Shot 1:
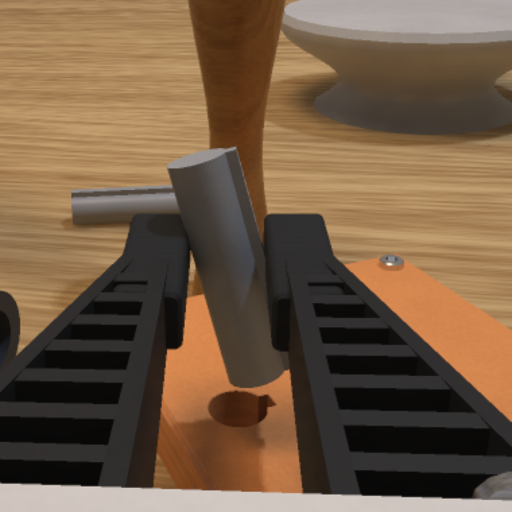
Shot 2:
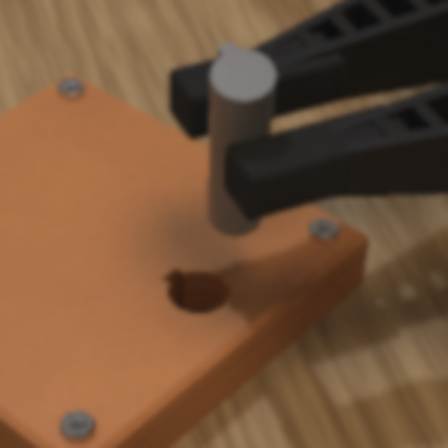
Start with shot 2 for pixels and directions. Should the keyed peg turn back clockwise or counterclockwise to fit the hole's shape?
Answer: counterclockwise
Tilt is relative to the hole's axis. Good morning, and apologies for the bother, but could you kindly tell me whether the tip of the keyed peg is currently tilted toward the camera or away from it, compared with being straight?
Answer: Away
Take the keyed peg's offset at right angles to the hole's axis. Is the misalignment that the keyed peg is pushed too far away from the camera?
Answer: Yes
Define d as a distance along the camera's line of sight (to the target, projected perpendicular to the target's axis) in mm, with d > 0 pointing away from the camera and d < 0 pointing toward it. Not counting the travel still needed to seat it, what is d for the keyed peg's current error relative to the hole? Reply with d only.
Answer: 5.6
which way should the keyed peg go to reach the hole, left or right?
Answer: left
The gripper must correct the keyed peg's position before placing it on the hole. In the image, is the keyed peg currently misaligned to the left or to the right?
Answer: To the right
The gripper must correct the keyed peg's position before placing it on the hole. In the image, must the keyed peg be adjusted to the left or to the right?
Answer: To the left
